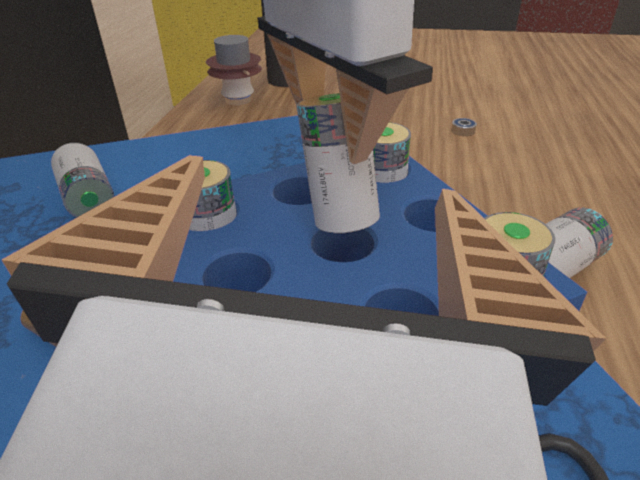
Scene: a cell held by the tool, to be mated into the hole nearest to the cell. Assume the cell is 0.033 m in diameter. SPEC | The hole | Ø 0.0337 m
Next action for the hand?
Swing the cell's tail end 8° right and 13° to the near side, pivoting on its tip. Shift the cell 2.3 mm left. Then guide it straight in.

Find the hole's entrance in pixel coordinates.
(342, 239)

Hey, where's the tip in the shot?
(347, 219)

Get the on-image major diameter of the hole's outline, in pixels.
63 px

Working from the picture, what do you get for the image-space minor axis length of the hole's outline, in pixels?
38 px

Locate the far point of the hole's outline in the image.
(343, 221)

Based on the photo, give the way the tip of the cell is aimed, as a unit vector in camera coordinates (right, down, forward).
[0.15, 0.90, 0.40]

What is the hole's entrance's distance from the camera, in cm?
26.3 cm

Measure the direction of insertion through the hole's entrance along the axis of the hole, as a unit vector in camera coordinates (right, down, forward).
[0.02, 0.80, 0.60]

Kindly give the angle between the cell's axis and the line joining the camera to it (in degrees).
68°

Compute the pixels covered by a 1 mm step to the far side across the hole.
1.1

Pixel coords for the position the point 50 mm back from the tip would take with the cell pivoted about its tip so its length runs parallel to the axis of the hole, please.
(349, 128)

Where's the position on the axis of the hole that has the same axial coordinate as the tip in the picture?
(342, 219)

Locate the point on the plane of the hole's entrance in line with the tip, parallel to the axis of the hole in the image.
(347, 240)

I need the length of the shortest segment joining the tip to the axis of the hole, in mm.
2.4 mm
